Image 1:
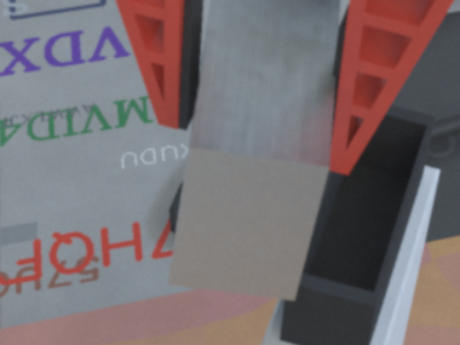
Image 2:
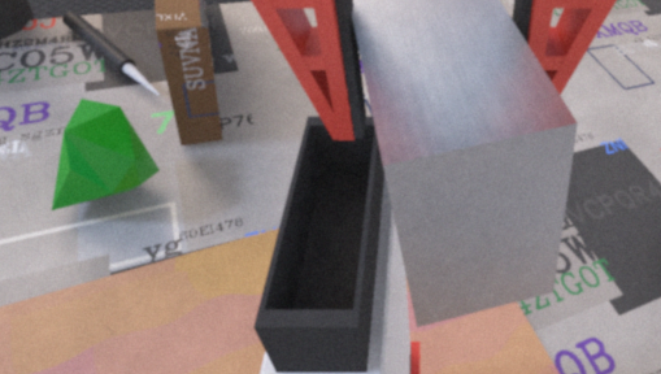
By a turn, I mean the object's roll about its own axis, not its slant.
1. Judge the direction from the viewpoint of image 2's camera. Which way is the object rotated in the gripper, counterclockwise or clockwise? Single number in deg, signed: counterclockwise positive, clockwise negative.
13
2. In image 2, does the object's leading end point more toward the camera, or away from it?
away
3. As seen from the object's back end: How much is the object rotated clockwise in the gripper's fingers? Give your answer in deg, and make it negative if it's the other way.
-13
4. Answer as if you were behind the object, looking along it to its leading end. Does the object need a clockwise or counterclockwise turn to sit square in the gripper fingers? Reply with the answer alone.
clockwise
